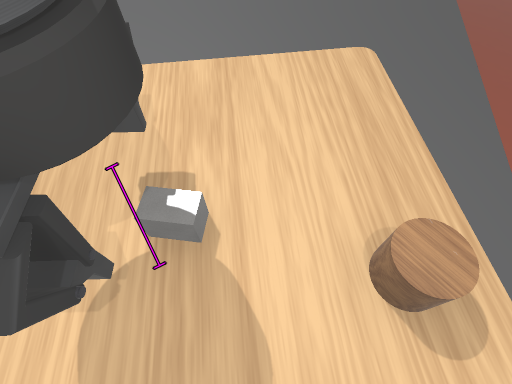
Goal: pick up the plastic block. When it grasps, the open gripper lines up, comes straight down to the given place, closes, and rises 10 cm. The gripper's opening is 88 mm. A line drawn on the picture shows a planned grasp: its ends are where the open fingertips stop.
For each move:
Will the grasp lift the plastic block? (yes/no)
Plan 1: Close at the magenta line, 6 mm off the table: no
